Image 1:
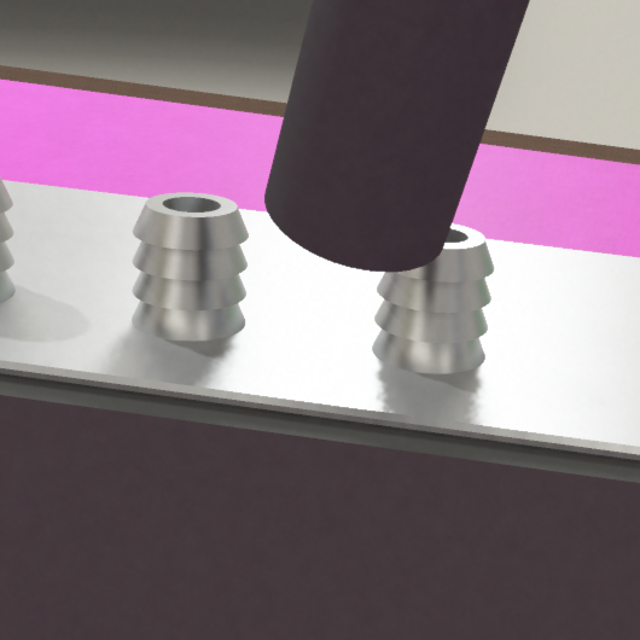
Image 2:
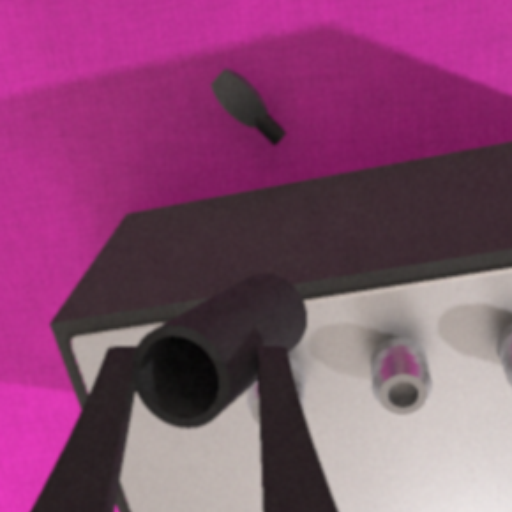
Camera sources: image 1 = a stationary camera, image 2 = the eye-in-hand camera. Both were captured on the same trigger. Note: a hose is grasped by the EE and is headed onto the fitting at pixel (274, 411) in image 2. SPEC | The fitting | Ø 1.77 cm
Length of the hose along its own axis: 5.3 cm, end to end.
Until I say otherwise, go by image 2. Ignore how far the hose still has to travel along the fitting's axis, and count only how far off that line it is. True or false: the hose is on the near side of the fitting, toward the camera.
True

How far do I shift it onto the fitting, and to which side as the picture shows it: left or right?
6 mm to the right

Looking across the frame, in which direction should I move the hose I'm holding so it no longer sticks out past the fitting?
To the right.

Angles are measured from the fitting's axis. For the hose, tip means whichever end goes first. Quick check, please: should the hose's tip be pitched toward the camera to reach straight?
Yes

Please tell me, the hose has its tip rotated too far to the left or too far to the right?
Too far to the right.

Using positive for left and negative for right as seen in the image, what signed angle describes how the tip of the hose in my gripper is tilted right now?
-17.1°
